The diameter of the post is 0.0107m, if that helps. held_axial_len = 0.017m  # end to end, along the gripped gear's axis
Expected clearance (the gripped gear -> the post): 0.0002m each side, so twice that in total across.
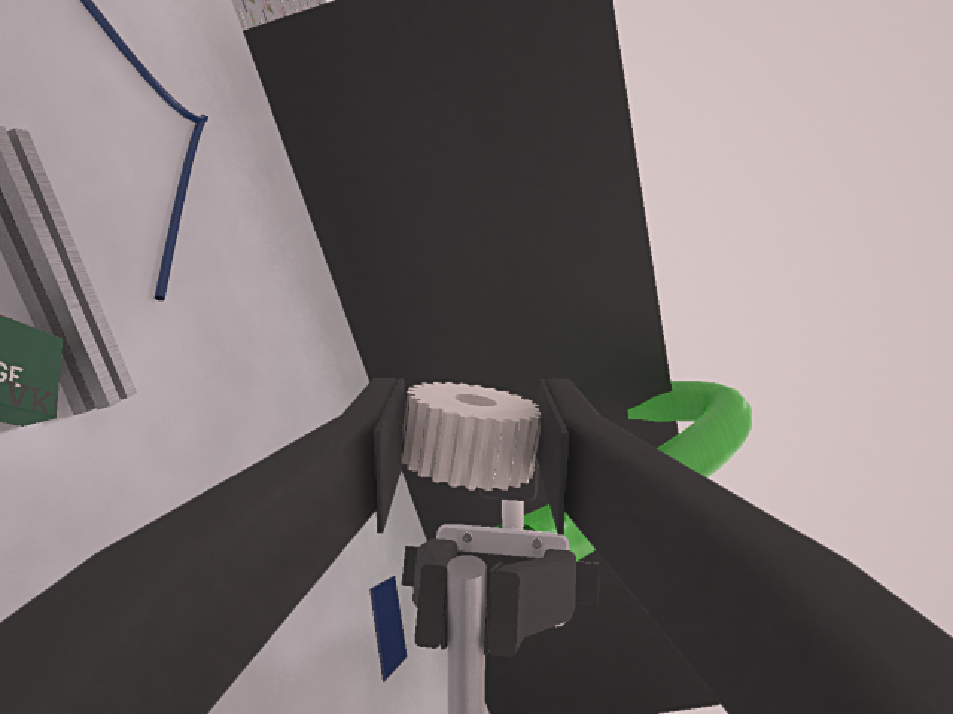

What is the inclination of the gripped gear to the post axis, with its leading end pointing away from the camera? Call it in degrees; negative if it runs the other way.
-5
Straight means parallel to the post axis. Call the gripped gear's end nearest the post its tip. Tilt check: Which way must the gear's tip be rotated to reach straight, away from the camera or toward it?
The tip must be rotated 5° away from the camera.
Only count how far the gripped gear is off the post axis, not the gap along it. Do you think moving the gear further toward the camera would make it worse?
No
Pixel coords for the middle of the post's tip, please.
(466, 566)
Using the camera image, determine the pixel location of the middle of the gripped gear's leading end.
(465, 462)
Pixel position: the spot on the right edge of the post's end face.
(486, 567)
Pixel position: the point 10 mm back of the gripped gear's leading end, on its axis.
(471, 425)
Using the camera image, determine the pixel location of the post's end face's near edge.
(466, 579)
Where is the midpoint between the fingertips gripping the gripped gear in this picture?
(471, 417)
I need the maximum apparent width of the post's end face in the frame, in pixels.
39
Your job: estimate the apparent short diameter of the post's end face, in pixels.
24
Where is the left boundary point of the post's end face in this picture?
(447, 566)
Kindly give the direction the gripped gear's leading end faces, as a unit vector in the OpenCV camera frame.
[-0.15, 0.97, 0.16]
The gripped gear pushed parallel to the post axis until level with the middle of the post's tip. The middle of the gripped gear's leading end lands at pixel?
(465, 562)
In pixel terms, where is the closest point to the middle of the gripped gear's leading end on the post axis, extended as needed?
(467, 465)
